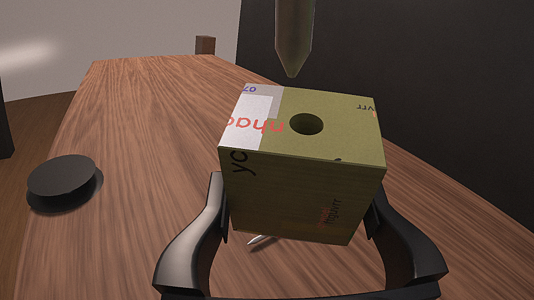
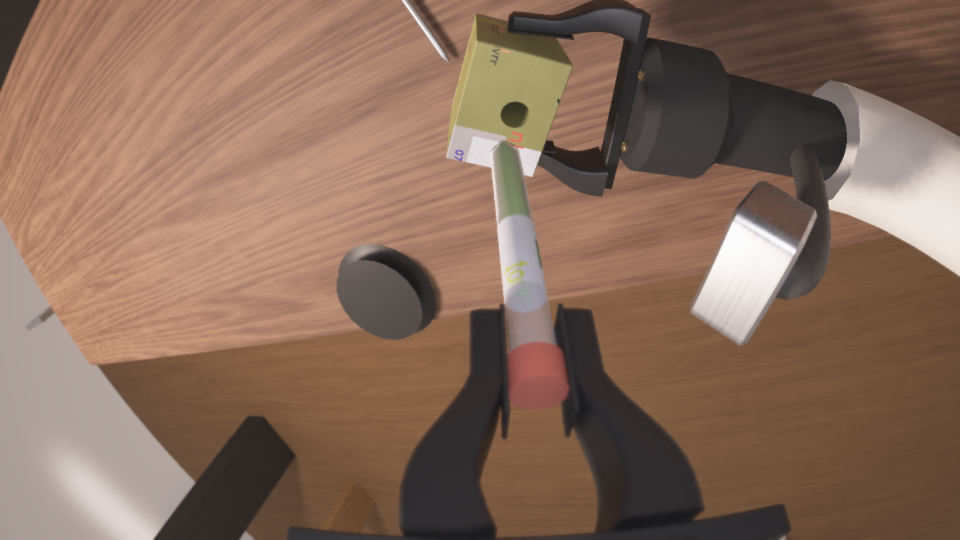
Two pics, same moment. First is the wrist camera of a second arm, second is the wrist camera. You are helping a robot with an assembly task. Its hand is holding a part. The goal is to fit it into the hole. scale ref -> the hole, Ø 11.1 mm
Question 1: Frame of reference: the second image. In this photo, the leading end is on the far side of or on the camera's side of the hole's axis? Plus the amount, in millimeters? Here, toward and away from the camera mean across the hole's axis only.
4.0 mm to the far side
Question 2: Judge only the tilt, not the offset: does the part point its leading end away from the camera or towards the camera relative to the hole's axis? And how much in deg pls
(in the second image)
0.8° towards
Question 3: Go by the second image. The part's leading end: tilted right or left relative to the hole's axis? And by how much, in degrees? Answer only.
1.1° left
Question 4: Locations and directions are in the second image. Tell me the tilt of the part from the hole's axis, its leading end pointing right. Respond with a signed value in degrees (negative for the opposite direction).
-1.1
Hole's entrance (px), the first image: [306, 123]
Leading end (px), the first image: [291, 75]
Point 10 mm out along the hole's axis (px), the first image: [309, 97]
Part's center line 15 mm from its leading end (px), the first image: [294, 29]
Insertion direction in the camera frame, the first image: [0.00, 0.71, 0.71]
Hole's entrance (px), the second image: [515, 114]
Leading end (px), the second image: [503, 143]
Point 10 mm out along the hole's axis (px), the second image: [517, 125]
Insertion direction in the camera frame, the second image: [-0.01, -0.66, 0.75]
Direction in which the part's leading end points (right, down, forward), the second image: [-0.03, -0.67, 0.74]
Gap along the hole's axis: 14.5 mm
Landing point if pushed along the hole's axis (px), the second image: [501, 126]
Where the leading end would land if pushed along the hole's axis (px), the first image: [289, 114]
